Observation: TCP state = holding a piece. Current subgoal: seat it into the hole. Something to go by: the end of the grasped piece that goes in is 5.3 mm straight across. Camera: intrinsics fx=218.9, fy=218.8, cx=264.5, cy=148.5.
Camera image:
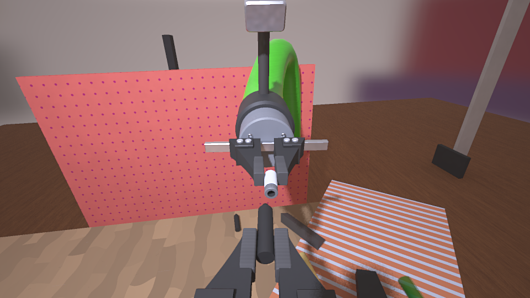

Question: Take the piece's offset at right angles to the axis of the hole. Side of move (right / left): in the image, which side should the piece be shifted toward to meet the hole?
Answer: Right
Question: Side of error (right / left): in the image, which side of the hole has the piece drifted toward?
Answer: Left
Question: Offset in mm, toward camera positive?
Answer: -10.5 mm
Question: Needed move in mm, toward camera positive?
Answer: 10.5 mm
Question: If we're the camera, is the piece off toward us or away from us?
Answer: away from us
